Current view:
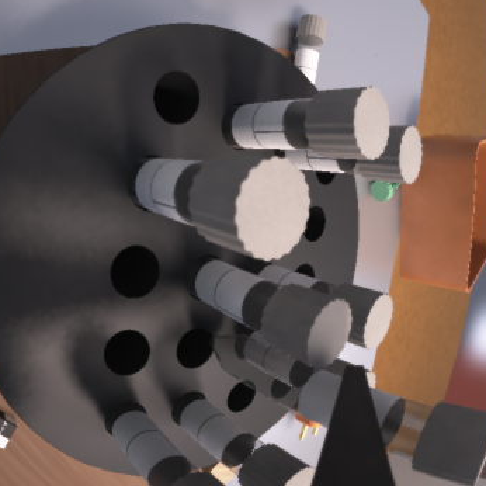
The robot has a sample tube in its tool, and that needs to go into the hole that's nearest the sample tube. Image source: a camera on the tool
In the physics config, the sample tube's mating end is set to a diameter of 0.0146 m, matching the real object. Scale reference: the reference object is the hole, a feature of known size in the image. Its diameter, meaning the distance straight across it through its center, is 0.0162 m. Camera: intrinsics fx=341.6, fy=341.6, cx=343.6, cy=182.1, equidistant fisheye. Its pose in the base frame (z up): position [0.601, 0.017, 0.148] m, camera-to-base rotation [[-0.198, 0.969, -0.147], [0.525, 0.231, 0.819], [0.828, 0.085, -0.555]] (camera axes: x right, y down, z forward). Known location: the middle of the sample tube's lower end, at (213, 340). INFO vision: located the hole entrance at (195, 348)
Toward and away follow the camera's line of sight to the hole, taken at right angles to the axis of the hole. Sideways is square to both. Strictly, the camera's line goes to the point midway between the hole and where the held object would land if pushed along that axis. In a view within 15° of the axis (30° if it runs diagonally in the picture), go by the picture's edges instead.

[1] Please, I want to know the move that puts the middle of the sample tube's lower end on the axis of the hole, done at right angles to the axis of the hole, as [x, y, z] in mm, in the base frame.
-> [3.3, -6.3, 0.0]
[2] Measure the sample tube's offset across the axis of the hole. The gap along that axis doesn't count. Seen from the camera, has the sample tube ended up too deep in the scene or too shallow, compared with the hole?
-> Too deep
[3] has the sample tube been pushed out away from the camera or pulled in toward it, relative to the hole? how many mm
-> pushed out away from the camera, 3.4 mm
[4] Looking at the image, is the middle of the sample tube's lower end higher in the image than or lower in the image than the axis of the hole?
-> higher
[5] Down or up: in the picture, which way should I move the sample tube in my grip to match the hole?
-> down
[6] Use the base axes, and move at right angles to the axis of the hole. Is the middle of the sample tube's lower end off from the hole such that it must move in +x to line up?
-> yes
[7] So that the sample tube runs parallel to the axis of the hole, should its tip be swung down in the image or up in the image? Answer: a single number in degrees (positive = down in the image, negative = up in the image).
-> -2
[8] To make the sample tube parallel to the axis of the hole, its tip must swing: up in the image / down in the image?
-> up
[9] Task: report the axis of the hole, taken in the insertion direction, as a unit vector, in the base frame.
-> [0.00, 0.00, -1.00]
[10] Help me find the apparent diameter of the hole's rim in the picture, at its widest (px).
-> 44
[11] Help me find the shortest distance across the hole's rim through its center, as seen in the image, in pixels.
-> 35
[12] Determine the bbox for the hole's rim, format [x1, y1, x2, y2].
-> [176, 327, 214, 368]
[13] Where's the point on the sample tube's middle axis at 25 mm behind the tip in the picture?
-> (262, 368)
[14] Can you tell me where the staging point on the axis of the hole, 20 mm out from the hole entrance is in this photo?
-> (231, 374)
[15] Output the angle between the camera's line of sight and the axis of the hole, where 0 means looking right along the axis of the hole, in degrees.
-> 43
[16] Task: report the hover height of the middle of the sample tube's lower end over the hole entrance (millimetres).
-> 1.5
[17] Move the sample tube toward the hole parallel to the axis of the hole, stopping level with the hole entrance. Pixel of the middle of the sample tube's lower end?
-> (211, 339)
